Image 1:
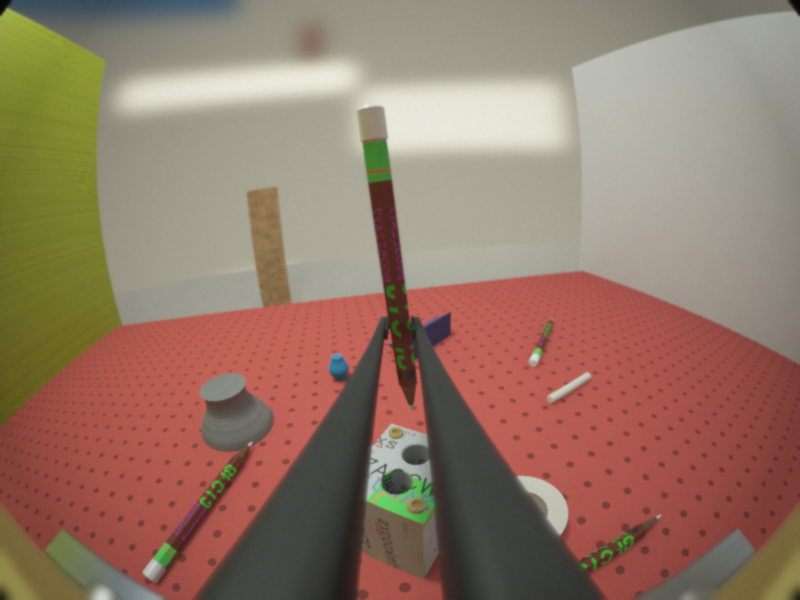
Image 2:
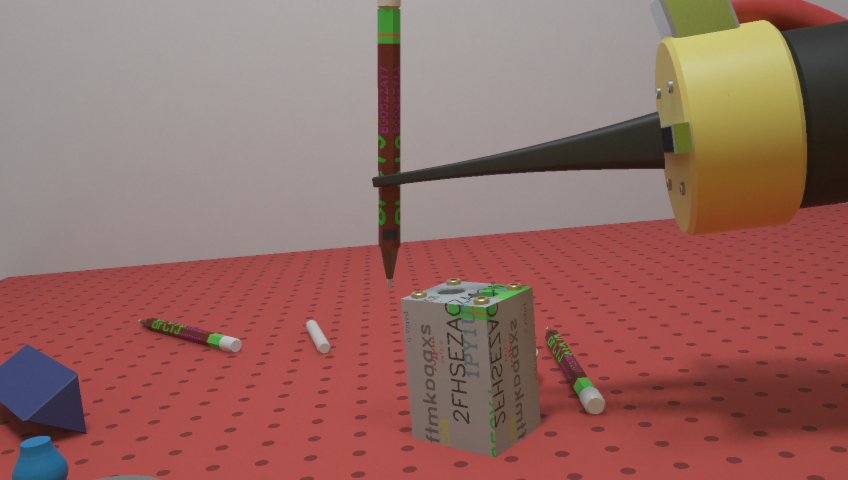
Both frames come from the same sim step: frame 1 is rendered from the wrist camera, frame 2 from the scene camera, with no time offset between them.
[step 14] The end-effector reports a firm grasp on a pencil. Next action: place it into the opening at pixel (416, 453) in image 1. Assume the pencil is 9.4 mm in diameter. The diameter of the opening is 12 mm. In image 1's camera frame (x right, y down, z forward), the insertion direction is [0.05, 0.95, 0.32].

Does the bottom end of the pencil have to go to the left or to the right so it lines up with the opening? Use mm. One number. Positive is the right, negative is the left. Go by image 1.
1.2
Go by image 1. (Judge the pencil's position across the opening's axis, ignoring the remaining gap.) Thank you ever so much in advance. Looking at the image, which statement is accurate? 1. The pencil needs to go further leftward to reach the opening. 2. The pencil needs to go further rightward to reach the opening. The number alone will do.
2
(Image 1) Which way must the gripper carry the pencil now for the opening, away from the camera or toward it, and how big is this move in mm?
Toward the camera, 26.5 mm.
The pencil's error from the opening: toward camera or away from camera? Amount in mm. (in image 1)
Away from camera, 26.5 mm.
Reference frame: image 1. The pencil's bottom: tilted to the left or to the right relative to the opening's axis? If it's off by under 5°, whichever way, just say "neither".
neither
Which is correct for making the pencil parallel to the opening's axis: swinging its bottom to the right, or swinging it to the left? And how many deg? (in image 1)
Left, 4°
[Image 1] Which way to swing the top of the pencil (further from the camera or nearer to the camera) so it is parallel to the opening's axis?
Further
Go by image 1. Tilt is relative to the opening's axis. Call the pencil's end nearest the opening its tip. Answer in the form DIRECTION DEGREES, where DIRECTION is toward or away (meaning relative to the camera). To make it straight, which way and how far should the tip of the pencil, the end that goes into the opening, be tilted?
toward 6
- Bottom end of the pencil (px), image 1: [412, 410]
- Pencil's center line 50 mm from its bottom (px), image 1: [399, 319]
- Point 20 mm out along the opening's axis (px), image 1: [415, 418]
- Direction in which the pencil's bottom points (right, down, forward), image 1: [0.12, 0.91, 0.41]
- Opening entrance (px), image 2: [451, 291]
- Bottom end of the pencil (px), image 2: [389, 288]
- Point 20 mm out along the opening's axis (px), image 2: [447, 244]
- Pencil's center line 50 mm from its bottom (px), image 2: [389, 173]
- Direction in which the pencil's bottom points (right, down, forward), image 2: [-0.01, 0.97, 0.24]
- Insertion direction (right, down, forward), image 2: [0.08, 0.98, 0.16]
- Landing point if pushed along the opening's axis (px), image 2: [390, 294]
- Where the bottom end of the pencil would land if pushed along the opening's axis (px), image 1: [412, 414]
